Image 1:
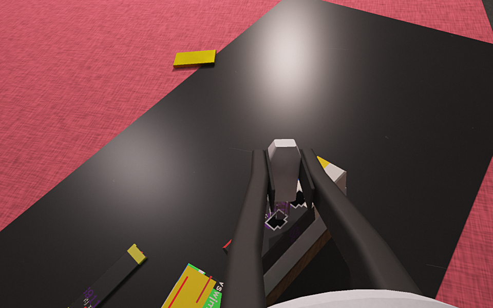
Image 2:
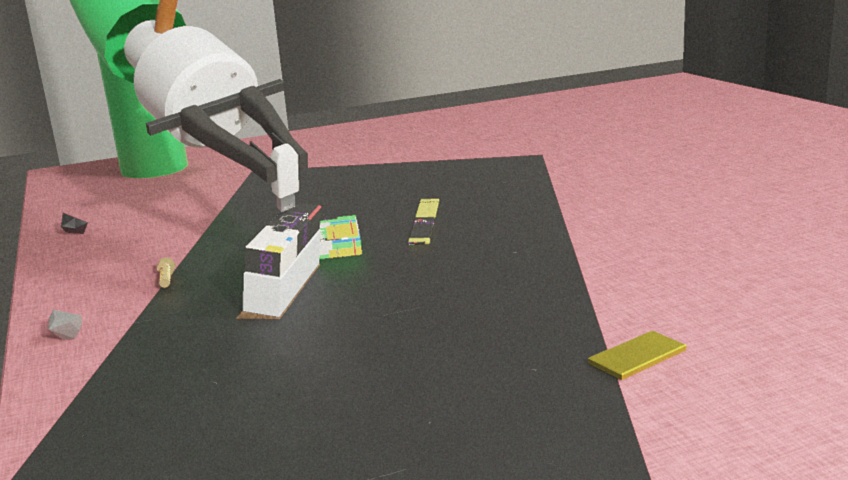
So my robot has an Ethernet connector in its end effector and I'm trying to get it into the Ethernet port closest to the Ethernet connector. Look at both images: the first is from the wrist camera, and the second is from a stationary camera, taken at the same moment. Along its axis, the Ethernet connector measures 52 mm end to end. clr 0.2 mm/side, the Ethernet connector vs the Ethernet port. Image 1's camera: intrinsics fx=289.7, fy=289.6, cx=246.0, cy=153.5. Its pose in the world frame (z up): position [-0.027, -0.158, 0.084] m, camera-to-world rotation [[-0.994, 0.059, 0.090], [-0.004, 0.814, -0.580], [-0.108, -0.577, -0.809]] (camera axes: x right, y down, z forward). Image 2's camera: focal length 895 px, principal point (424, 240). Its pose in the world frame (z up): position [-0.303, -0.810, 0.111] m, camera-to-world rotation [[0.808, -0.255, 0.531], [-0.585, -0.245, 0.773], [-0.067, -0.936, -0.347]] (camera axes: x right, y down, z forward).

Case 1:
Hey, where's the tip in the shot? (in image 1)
(279, 213)
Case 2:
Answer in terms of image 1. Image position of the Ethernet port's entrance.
(276, 219)
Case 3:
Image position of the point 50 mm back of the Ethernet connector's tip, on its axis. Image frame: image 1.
(284, 146)
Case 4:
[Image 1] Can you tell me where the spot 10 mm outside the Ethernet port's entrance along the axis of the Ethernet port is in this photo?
(274, 211)
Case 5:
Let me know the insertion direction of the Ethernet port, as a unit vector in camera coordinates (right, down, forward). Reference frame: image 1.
[0.22, 0.66, 0.72]
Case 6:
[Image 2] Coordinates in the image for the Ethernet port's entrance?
(289, 219)
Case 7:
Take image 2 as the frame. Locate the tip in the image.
(285, 207)
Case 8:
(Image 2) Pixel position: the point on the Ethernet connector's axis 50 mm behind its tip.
(283, 151)
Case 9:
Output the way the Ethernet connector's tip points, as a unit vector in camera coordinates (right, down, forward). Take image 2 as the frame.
[-0.07, 0.76, 0.65]
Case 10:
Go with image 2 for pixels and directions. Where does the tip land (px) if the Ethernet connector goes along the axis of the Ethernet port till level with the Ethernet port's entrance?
(285, 219)
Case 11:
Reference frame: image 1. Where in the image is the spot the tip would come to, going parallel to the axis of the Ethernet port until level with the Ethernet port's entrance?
(281, 220)
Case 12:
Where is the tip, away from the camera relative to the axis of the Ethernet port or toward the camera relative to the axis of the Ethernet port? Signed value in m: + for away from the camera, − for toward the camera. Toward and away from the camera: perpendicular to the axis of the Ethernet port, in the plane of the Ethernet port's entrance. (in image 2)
0.000
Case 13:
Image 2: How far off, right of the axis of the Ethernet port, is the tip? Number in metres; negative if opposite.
-0.003
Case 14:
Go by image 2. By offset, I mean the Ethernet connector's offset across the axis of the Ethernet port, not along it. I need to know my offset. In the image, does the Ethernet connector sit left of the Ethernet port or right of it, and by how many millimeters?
Left of it, 3 mm
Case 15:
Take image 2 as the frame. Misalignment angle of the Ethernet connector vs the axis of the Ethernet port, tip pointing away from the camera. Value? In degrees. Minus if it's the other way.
18.1
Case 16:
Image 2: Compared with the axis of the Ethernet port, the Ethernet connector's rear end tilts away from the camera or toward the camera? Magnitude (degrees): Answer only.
Toward, 18.1°
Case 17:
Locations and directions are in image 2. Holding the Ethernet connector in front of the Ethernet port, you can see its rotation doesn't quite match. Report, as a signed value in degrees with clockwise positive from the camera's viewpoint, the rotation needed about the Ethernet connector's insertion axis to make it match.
-38.9 degrees
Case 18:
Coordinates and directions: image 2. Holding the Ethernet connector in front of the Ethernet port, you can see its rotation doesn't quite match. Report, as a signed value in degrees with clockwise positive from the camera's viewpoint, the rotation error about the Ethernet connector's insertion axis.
+38.9 degrees
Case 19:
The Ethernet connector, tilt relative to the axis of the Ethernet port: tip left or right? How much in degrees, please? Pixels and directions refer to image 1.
Left, 14.3°
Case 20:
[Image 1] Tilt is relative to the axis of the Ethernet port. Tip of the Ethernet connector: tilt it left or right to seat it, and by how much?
Right by 14.3°
